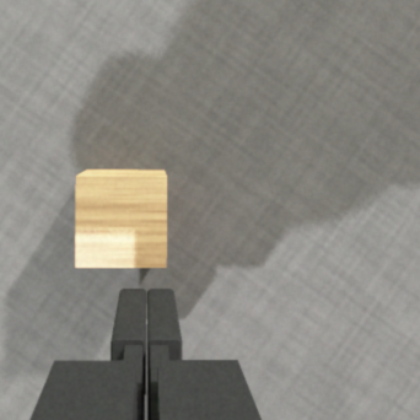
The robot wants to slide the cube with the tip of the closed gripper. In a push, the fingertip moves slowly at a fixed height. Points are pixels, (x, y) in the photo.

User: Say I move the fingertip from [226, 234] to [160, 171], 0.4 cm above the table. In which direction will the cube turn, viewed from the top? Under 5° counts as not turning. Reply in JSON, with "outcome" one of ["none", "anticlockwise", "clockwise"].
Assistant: {"outcome": "anticlockwise"}
